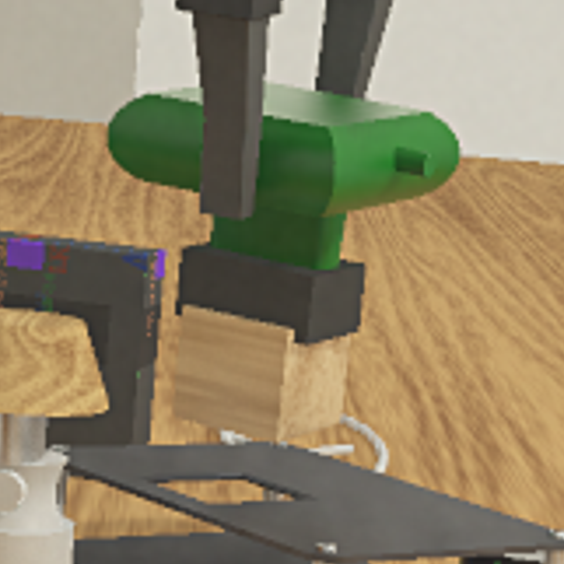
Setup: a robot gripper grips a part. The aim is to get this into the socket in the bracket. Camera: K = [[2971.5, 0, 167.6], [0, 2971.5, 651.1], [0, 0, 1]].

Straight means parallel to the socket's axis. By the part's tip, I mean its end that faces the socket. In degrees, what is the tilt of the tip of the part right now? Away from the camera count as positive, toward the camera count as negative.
+5°
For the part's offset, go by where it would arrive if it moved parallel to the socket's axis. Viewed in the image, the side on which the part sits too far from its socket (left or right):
Right
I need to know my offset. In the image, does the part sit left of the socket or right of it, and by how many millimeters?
Right of it, 5.6 mm
